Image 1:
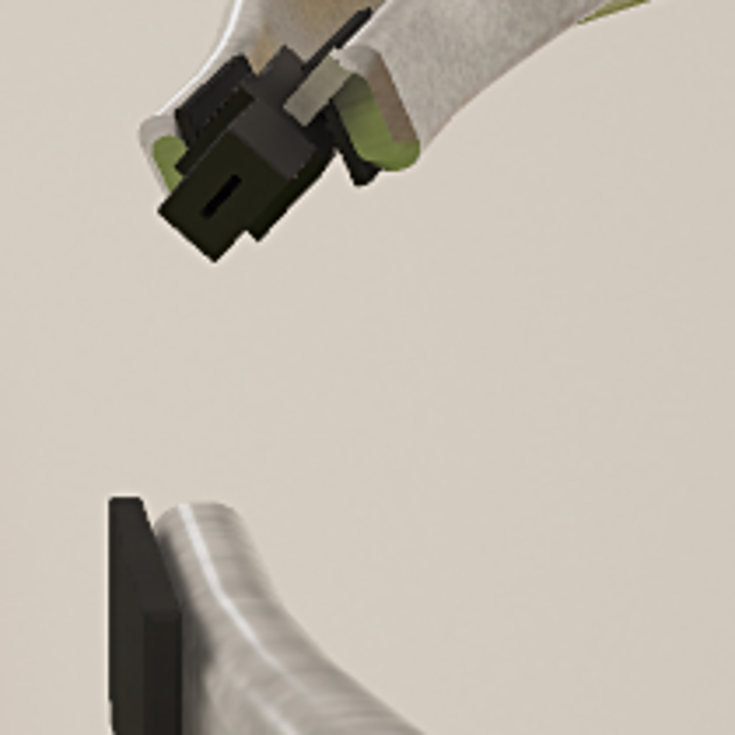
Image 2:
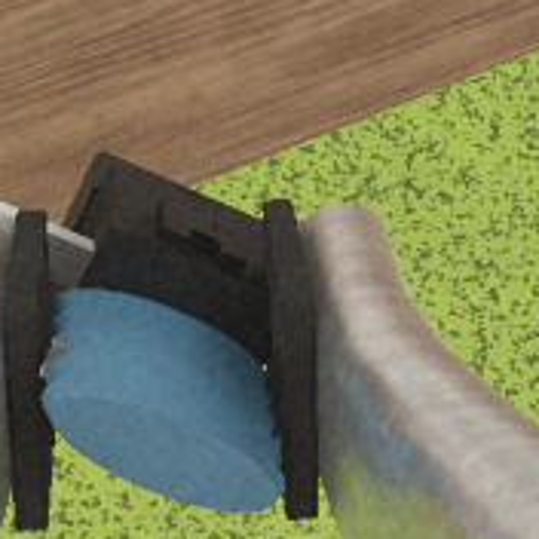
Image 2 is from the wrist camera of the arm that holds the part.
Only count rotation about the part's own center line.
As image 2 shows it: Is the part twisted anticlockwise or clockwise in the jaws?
Clockwise
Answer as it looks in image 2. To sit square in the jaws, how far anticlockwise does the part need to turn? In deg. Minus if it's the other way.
27
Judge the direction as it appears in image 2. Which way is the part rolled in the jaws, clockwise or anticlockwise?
Clockwise
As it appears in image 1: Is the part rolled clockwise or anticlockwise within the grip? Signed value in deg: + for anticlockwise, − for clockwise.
27
